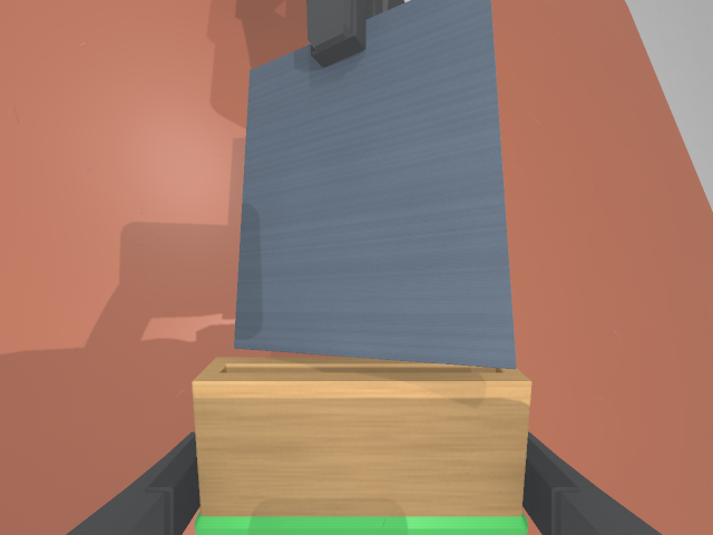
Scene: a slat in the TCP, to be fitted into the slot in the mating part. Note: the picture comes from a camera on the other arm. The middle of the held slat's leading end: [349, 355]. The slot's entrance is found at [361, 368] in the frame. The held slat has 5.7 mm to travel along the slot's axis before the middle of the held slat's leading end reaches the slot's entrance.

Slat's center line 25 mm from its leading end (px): [350, 246]
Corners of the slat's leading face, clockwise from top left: [233, 348], [244, 347], [516, 366], [516, 369]
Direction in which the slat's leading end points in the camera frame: [0.00, 0.99, -0.15]
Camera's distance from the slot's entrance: 8.3 cm
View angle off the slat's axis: 82°
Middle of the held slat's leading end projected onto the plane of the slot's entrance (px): [349, 379]
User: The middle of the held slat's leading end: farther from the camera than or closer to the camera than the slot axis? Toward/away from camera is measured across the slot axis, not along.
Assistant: Closer
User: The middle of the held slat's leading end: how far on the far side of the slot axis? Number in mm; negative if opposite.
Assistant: -6
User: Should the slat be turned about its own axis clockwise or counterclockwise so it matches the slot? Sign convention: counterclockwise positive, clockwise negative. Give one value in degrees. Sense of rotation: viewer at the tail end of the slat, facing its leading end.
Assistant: +27
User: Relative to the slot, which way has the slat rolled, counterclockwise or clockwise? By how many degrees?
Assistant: 27° clockwise
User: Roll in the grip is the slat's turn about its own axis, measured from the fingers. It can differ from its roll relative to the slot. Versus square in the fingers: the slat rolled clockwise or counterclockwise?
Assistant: Counterclockwise
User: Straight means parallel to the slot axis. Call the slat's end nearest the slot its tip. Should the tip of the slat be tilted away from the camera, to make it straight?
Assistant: Yes
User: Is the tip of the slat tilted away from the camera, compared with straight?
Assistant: No
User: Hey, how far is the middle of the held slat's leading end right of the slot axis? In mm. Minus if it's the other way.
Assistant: -3
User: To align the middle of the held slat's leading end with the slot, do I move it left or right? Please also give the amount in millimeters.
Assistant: 3 mm right
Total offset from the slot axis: 6 mm
